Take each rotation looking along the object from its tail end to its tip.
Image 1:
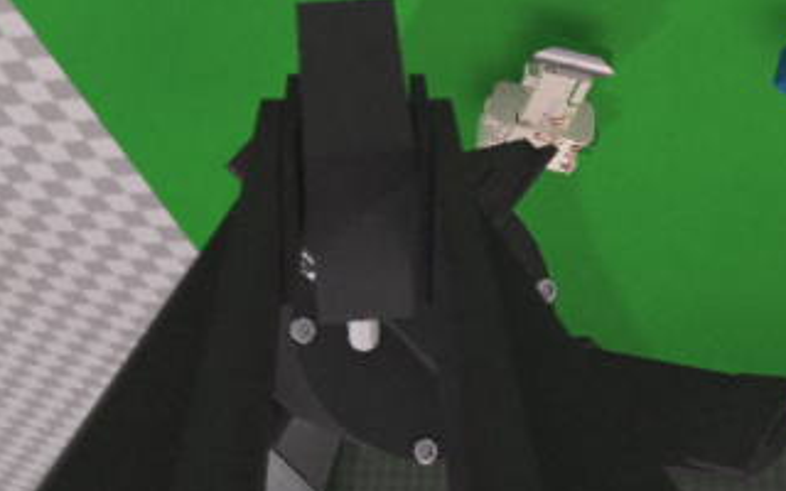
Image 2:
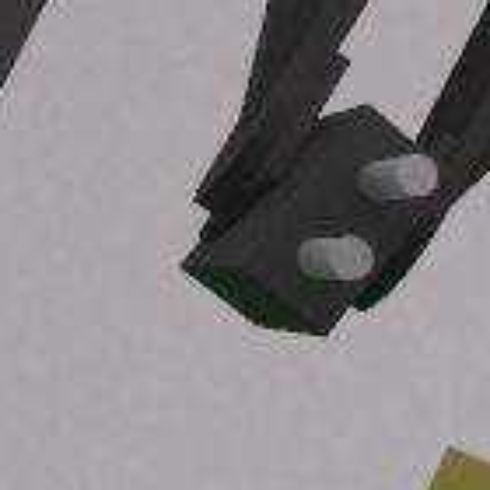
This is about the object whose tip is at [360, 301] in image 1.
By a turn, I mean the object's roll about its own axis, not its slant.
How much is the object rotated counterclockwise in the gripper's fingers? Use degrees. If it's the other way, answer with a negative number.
4.4
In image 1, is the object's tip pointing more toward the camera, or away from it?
away
